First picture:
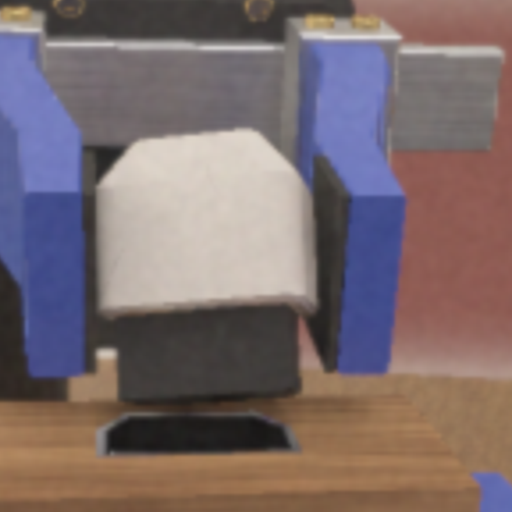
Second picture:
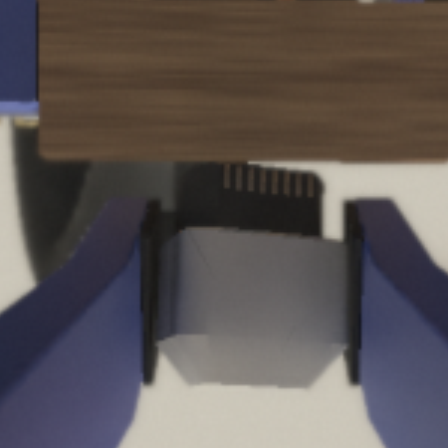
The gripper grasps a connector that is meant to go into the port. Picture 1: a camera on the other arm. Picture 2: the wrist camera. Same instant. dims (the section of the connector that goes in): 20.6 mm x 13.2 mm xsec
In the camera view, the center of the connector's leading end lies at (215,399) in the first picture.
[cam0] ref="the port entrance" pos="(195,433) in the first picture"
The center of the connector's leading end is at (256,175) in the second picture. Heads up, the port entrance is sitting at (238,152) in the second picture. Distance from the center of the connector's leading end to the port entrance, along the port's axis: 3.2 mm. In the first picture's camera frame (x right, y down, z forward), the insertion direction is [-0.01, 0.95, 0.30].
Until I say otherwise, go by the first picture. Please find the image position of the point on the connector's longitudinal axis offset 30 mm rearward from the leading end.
(202,152)
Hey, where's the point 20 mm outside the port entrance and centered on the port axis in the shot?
(196,265)
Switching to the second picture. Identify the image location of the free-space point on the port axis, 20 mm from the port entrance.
(236,283)
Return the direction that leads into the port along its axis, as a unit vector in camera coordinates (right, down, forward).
[0.01, -1.00, -0.10]
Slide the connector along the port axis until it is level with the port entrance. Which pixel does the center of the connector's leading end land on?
(256,154)
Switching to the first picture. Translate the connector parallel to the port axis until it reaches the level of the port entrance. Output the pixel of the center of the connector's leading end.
(215,424)
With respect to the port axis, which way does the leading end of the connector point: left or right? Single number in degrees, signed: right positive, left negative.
3
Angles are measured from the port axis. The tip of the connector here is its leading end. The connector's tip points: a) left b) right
b
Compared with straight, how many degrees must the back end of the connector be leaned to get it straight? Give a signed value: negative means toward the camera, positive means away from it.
-21°
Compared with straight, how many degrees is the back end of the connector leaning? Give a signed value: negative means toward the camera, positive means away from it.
+21°
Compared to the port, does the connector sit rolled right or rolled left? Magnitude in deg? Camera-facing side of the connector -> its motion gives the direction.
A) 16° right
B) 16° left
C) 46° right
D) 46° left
B
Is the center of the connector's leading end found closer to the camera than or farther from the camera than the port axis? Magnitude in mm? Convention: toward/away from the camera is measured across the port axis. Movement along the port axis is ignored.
farther, 3.3 mm
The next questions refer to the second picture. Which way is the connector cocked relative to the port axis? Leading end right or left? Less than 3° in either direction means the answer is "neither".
neither
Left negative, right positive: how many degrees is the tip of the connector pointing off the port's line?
2°
